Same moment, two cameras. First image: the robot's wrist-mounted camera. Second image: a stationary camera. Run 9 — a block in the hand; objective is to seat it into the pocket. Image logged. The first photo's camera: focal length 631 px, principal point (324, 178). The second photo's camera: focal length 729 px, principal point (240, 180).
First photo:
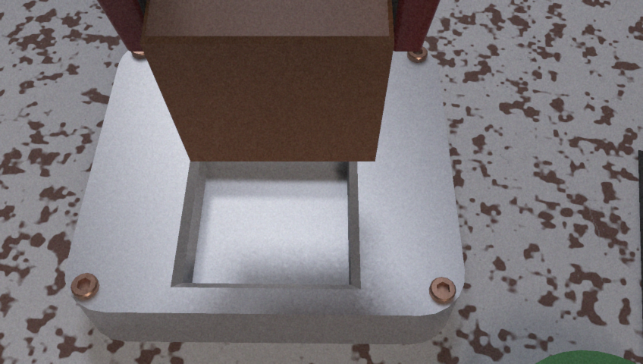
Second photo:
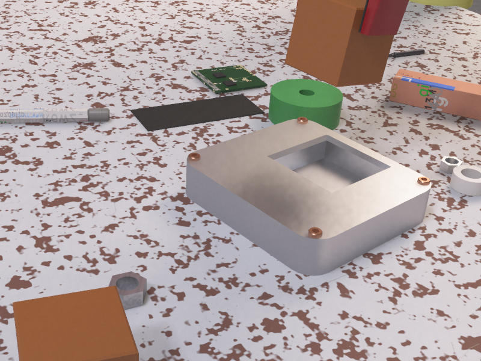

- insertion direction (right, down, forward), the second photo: [-0.06, 0.87, 0.49]
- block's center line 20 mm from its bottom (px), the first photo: (277, 11)
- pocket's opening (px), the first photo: (270, 207)
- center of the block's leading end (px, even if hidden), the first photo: (285, 85)
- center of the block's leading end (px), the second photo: (332, 73)
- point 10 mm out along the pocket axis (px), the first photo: (268, 183)
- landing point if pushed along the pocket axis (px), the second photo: (321, 157)
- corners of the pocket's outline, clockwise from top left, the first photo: (200, 142), (349, 144), (351, 281), (180, 279)
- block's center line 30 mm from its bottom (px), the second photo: (349, 6)
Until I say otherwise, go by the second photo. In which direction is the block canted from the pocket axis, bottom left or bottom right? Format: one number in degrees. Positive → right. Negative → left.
-6
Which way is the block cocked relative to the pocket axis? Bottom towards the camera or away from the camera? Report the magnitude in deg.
towards, 7°
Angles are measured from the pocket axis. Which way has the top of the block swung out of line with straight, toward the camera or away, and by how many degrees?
Away from the camera, 7°
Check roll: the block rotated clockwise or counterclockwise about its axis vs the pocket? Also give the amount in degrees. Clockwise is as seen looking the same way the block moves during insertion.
0°
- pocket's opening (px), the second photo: (329, 161)
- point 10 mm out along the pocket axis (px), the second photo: (331, 142)
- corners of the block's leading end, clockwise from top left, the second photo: (286, 64), (329, 62), (378, 83), (336, 87)
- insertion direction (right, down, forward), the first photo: [-0.01, 0.56, 0.83]
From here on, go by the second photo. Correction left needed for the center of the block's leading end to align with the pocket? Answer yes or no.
no
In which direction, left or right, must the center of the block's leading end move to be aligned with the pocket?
right
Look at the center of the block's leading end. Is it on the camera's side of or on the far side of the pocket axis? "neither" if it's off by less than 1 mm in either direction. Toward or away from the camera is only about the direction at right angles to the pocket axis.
far side
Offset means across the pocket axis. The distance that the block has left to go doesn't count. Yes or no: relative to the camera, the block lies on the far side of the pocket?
Yes
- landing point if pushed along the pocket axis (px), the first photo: (292, 207)
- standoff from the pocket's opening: 41.4 mm
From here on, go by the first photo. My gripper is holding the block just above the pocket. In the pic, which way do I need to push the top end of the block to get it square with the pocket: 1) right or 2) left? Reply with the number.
1
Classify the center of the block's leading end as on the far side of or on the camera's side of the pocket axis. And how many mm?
camera's side, 0.7 mm
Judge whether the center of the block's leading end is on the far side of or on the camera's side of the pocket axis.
camera's side
